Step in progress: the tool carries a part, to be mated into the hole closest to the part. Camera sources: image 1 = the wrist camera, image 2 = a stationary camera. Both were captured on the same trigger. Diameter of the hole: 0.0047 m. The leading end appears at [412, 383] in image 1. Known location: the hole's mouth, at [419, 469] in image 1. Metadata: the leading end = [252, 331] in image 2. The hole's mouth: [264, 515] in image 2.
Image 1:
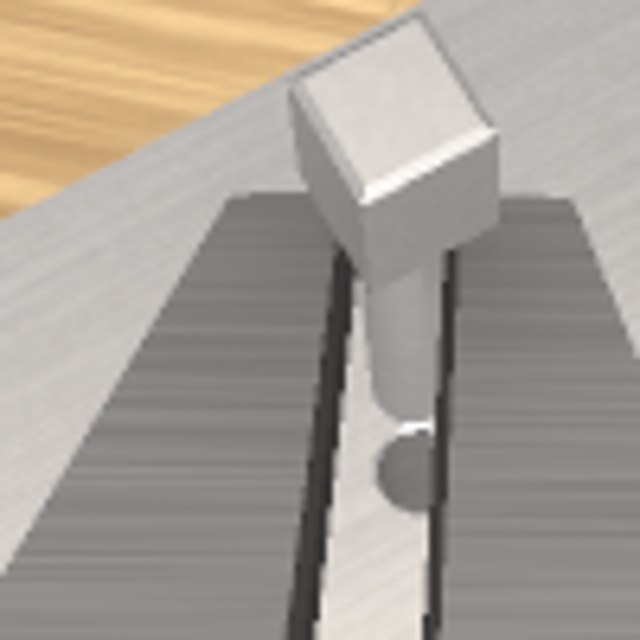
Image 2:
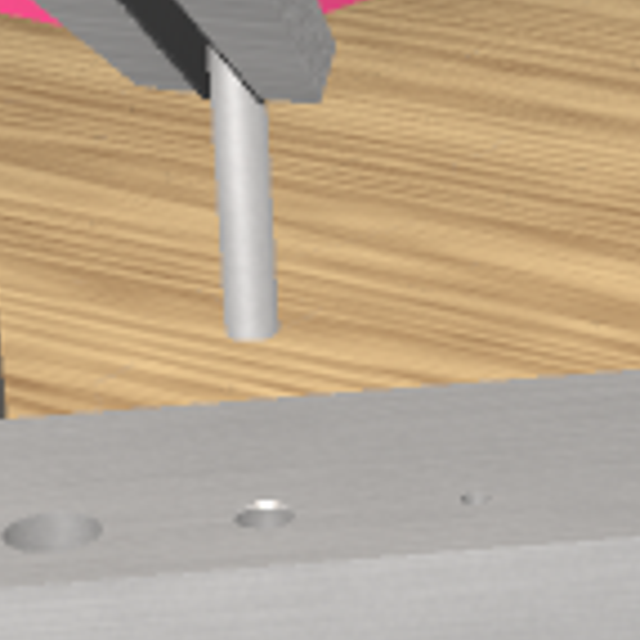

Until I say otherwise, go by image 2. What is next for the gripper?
It's lined up and straight, so push it straight in.
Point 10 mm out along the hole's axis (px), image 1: [415, 414]
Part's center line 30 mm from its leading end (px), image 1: [396, 167]
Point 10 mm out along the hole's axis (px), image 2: [257, 399]
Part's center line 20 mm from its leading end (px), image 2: [237, 81]
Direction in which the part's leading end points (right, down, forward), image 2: [0.05, 0.88, 0.47]
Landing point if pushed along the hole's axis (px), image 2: [262, 516]
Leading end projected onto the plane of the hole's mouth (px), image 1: [418, 471]
